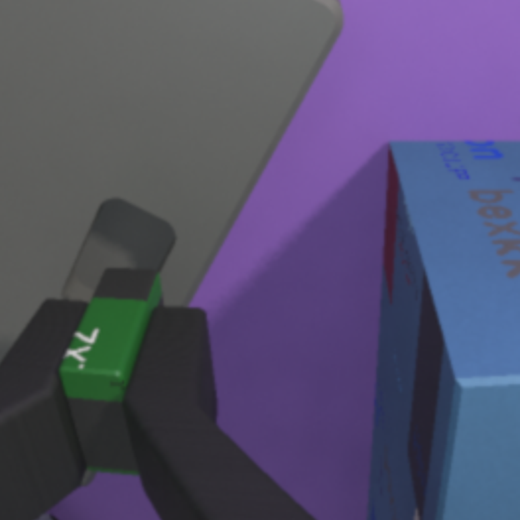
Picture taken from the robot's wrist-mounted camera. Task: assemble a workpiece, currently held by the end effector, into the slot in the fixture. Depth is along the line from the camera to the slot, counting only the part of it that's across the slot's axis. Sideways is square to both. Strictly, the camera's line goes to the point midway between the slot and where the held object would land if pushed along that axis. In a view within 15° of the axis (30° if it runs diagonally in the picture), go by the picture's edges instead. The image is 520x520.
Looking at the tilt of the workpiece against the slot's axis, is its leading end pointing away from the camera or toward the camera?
Toward

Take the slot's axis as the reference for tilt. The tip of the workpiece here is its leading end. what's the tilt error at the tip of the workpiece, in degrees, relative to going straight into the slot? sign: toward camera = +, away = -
+3.7°

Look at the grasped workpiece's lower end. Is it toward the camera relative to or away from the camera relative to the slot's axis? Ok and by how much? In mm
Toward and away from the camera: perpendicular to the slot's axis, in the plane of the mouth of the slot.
Away, 2.3 mm

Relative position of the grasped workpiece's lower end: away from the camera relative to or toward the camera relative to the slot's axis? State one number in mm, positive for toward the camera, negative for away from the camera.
-2.3

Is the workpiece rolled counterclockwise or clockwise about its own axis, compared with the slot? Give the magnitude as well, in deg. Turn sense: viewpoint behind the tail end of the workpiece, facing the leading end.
Counterclockwise, 29.1 deg

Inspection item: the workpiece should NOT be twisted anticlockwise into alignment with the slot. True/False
True

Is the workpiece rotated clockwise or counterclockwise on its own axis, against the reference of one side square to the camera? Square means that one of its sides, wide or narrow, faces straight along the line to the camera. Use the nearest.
Counterclockwise
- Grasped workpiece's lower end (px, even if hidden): (139, 319)
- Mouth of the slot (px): (116, 268)
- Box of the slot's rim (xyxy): [56, 190, 182, 338]
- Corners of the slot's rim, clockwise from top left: (106, 190), (182, 229), (126, 338), (56, 303)
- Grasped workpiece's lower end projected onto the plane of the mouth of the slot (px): (148, 294)
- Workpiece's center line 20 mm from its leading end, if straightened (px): (112, 398)
